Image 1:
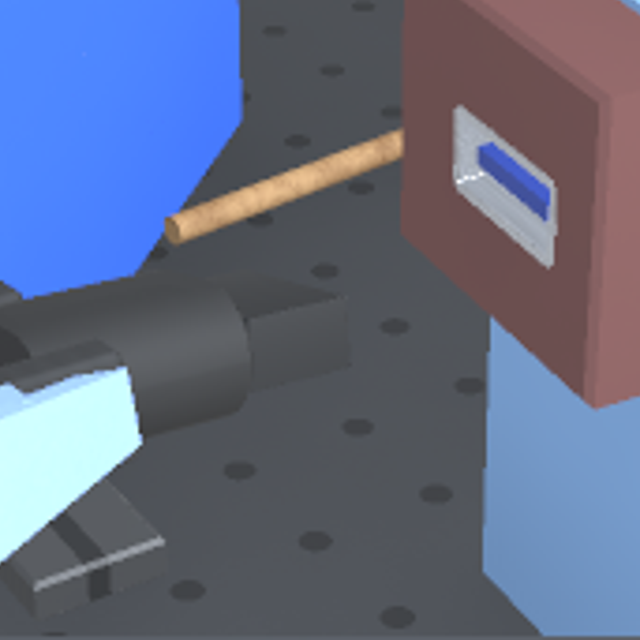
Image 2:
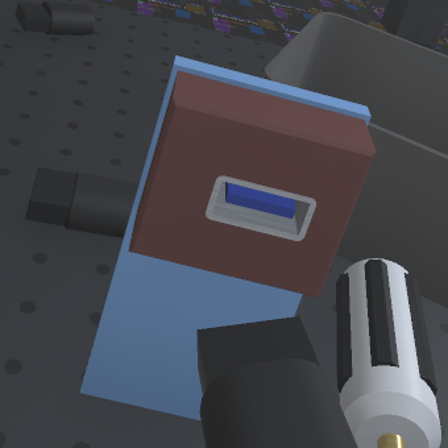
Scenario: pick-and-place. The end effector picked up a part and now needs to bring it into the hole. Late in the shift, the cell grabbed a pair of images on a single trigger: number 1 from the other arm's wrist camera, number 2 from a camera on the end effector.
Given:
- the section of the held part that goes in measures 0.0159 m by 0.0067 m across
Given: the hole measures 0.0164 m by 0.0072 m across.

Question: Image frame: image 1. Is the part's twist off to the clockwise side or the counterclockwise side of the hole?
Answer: counterclockwise
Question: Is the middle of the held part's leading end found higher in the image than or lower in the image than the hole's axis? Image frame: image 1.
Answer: lower
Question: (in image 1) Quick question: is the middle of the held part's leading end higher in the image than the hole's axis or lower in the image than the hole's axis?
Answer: lower
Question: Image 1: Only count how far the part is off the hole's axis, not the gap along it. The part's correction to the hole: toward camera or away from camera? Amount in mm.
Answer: Toward camera, 4.9 mm.
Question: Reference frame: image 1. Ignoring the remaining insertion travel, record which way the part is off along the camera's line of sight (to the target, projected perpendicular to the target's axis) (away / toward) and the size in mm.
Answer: Away, 4.9 mm
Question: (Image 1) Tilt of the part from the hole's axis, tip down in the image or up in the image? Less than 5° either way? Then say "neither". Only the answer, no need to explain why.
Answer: neither
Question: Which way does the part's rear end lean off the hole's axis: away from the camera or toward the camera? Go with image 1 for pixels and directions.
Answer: toward
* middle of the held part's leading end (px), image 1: x=298, y=316
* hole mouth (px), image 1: x=503, y=185
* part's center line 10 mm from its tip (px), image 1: x=208, y=338
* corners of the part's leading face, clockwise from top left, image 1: x=246, y=268, x=347, y=295, x=352, y=366, x=251, y=336
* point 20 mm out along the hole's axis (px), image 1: x=314, y=234
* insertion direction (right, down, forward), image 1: [0.87, -0.25, 0.42]
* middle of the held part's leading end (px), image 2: x=248, y=340
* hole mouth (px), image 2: x=260, y=208
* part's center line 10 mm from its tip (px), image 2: x=263, y=391
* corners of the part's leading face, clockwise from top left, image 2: x=196, y=328, x=299, y=314, x=298, y=352, x=197, y=366
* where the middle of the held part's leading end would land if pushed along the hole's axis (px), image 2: x=245, y=246
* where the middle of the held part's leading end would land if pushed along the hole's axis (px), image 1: x=499, y=261
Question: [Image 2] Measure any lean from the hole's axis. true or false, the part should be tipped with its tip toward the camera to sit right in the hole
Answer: true
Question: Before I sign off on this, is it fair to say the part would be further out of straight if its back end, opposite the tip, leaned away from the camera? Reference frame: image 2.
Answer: No
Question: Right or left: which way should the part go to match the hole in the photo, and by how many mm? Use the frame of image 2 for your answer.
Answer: Right, 3.0 mm
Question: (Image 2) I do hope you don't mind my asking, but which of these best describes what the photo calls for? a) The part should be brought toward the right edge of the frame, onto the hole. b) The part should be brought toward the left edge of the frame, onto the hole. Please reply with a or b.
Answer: a
